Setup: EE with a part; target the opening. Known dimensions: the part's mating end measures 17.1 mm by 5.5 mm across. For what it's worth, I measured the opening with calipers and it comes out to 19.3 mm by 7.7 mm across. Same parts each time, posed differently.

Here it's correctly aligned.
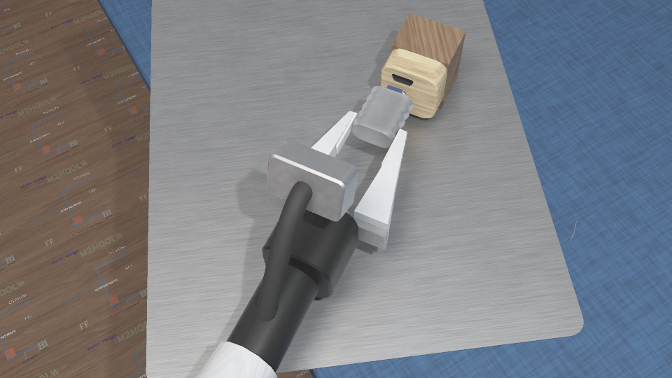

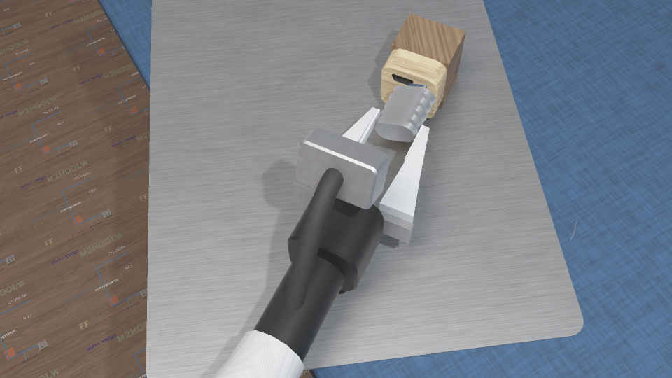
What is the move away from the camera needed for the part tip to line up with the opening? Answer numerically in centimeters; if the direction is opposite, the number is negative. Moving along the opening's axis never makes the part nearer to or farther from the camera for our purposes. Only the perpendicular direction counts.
0.36
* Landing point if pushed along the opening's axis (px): (419, 86)
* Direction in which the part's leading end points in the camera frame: [0.43, -0.78, 0.46]

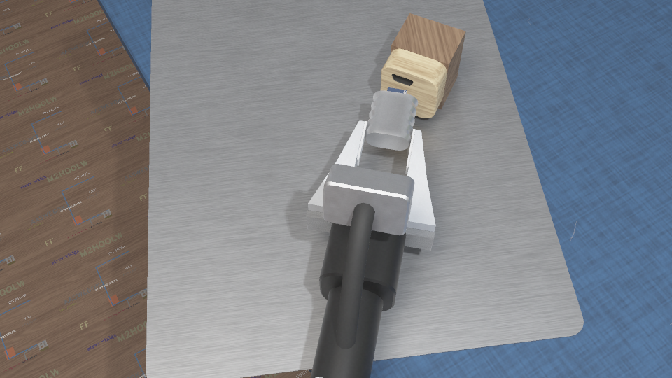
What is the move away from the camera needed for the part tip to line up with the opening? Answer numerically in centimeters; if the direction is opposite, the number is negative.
-0.19
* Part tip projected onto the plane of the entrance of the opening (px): (402, 81)
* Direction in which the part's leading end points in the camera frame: [0.20, -0.85, 0.49]

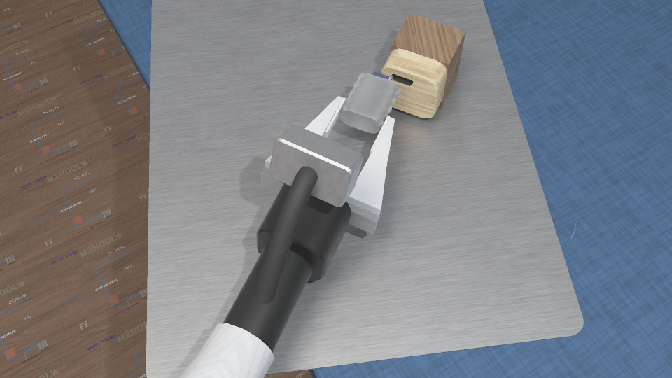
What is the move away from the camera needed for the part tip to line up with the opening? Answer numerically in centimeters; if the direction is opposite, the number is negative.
-0.61
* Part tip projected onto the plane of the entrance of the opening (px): (384, 75)
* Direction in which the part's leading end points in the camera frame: [0.40, -0.78, 0.48]

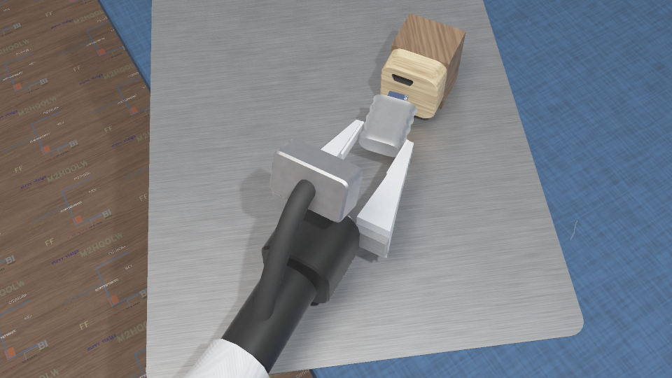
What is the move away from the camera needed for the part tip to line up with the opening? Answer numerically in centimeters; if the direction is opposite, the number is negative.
0.11
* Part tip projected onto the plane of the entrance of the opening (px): (406, 81)
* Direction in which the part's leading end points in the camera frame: [0.33, -0.86, 0.38]

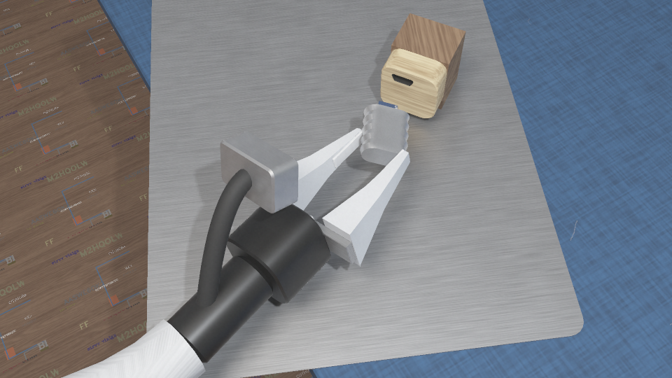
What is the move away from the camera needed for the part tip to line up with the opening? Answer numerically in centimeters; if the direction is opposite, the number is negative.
0.13
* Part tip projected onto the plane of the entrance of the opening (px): (401, 78)
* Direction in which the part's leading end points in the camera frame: [0.10, -0.85, 0.51]

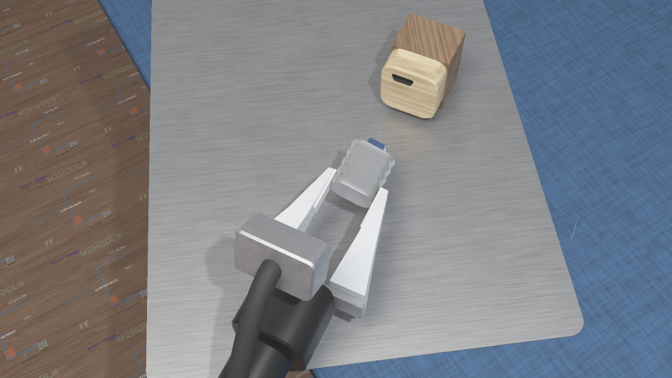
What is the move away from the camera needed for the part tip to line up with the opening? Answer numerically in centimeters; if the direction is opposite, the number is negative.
0.24
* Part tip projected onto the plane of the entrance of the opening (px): (410, 83)
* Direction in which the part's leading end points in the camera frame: [0.42, -0.78, 0.46]

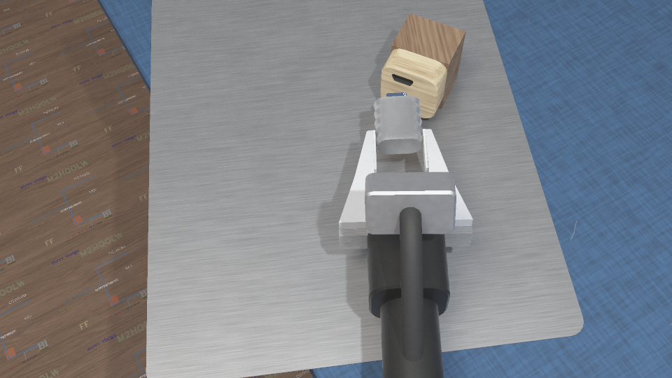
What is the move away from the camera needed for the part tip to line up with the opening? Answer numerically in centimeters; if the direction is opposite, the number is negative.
0.53
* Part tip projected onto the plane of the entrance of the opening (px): (405, 77)
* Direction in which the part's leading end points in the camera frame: [0.00, -0.85, 0.53]
